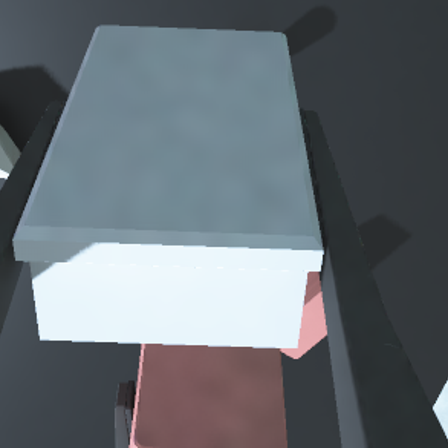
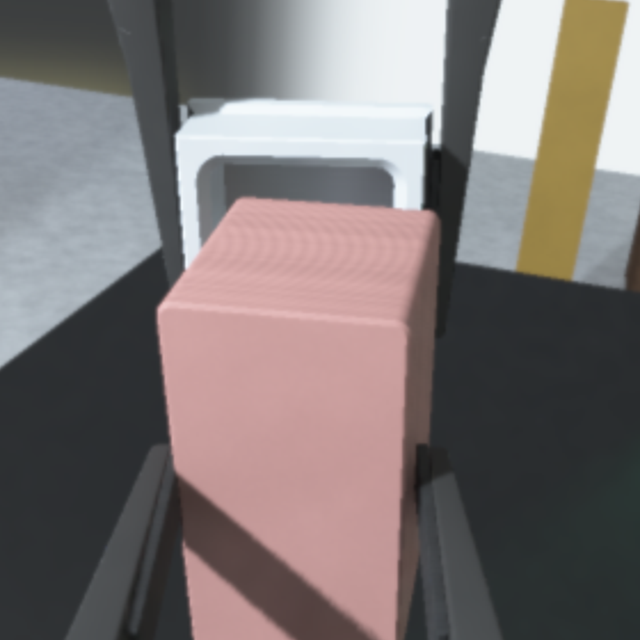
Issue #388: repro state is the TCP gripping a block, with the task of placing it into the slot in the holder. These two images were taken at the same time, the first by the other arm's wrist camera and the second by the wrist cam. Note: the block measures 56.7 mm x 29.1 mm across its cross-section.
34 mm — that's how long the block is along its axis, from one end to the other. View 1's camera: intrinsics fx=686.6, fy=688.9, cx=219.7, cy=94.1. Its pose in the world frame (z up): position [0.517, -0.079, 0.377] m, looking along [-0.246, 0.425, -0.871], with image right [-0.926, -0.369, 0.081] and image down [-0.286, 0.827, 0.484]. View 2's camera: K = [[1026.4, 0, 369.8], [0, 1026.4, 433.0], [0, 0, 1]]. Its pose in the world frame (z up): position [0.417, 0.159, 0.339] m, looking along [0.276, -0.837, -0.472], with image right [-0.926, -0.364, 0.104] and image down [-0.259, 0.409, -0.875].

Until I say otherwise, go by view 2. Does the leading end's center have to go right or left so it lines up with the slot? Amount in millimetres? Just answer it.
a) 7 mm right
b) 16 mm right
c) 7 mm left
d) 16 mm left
c
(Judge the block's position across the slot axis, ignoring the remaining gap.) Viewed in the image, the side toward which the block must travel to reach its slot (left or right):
Left
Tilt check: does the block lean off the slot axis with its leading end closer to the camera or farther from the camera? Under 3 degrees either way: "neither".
closer
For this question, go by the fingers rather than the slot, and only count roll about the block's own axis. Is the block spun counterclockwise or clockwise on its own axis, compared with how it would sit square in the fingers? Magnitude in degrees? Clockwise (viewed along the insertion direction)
counterclockwise, 1 degree
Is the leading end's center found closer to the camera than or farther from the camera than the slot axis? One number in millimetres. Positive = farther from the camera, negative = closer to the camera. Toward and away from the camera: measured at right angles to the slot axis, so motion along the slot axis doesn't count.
-6
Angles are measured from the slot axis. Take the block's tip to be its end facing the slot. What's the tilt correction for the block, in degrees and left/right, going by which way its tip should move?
6° left
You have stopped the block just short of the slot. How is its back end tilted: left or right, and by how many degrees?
Left, 6°
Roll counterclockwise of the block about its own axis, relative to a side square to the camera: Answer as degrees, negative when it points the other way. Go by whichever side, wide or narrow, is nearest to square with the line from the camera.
17
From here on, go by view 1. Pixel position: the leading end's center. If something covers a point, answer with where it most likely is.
[214, 324]
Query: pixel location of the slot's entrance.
[181, 207]
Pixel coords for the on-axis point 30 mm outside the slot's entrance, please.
[179, 312]
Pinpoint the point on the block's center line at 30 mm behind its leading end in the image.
[195, 402]
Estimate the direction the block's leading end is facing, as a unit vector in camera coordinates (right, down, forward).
[0.16, -0.81, -0.56]
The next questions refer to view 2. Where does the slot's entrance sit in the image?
[303, 332]
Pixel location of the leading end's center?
[337, 379]
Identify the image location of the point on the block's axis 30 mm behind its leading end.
[295, 497]
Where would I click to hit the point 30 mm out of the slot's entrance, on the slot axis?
[285, 411]
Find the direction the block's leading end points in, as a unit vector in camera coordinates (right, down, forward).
[0.15, -0.55, 0.82]
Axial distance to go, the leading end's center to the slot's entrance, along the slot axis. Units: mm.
28 mm
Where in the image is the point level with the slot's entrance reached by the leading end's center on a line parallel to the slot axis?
[347, 309]
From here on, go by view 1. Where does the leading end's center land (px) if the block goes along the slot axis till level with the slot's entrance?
[219, 224]
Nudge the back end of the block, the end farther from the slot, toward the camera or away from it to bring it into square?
Toward the camera
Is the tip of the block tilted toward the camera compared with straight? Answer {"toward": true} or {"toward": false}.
{"toward": true}
